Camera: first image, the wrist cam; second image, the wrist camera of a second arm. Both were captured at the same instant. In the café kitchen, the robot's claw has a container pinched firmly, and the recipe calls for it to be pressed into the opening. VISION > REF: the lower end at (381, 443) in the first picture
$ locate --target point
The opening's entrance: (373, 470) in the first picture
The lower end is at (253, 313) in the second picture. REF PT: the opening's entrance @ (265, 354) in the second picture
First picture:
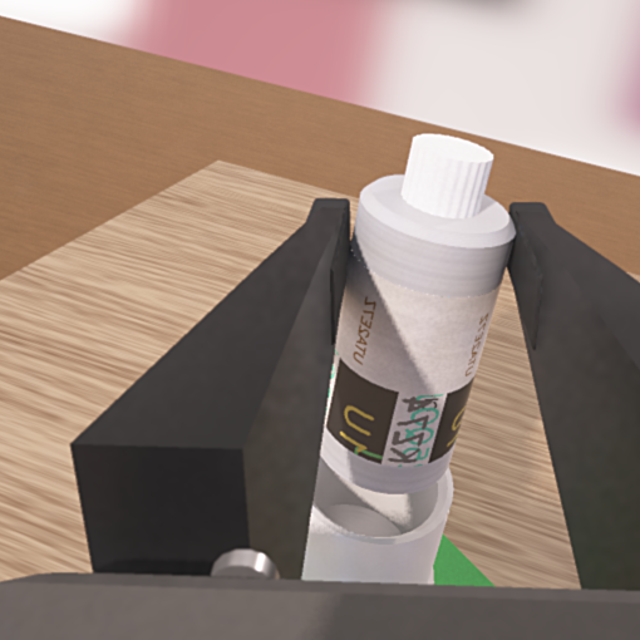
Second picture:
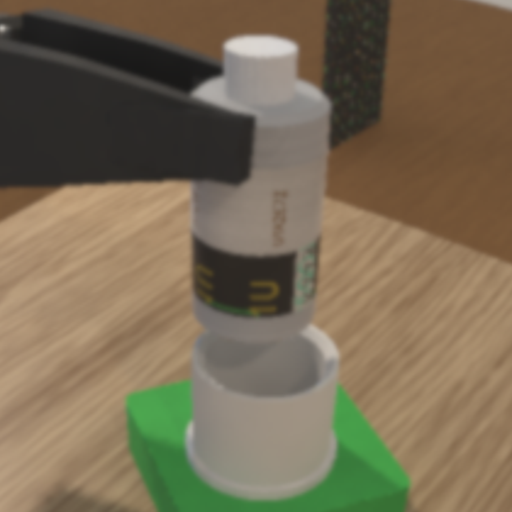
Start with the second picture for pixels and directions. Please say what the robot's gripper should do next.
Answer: Move the container 0.004 m to the right and 0.002 m nearer to the camera. Then guide it straight in.
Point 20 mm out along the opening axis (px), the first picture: (388, 405)
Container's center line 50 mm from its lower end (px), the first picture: (426, 259)
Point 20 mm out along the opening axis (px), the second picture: (268, 294)
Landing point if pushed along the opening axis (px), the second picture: (252, 350)
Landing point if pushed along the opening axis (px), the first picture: (371, 483)
